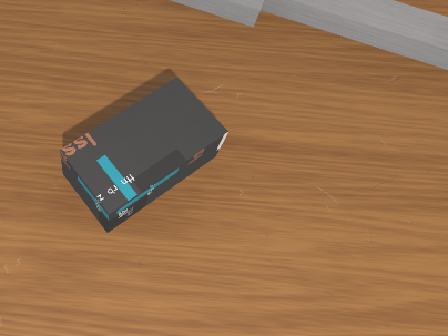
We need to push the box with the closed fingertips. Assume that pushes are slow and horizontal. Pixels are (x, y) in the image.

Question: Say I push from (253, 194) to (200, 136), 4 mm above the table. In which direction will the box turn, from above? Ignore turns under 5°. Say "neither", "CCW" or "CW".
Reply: CCW
